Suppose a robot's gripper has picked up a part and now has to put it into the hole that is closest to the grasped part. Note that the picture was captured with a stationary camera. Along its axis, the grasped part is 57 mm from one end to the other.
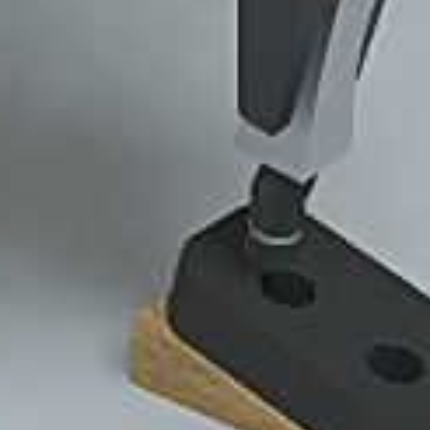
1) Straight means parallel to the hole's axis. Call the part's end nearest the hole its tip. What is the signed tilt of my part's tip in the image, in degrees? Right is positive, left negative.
4°

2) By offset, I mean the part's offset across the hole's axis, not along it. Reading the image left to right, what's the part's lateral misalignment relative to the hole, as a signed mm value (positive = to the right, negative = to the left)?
-4.3 mm

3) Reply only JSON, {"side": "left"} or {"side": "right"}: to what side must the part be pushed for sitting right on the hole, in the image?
{"side": "right"}

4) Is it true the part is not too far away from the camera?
No

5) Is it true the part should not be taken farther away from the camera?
Yes

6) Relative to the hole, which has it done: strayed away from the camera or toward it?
away

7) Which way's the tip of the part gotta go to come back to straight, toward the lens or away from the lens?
Away
